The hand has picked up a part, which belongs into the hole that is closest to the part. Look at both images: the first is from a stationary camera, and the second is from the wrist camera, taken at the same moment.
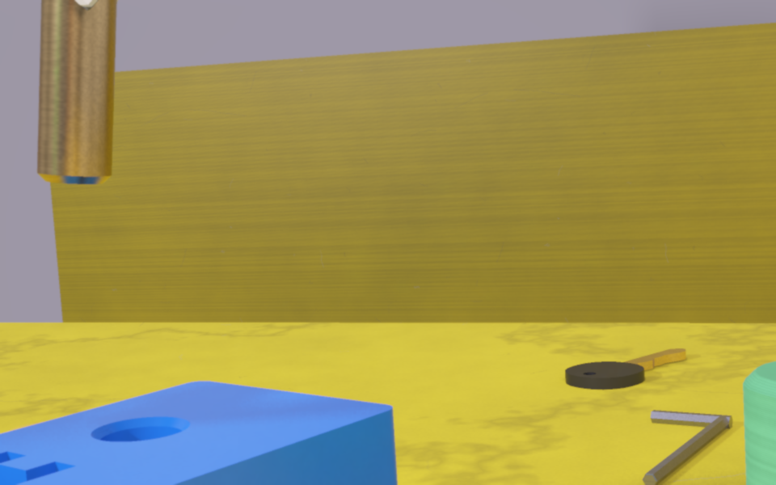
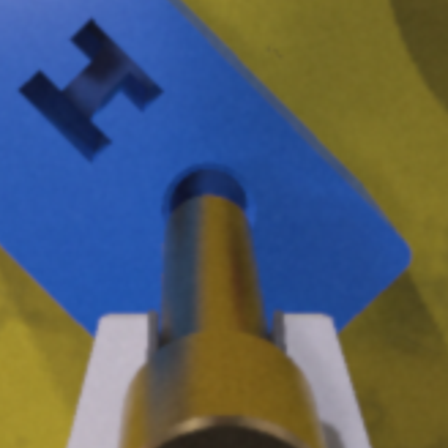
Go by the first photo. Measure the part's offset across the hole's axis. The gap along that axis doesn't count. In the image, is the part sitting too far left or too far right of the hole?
Left
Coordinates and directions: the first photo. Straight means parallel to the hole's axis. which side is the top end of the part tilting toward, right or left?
right
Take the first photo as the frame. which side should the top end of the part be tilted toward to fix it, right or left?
left
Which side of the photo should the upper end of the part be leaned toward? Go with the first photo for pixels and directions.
The left.
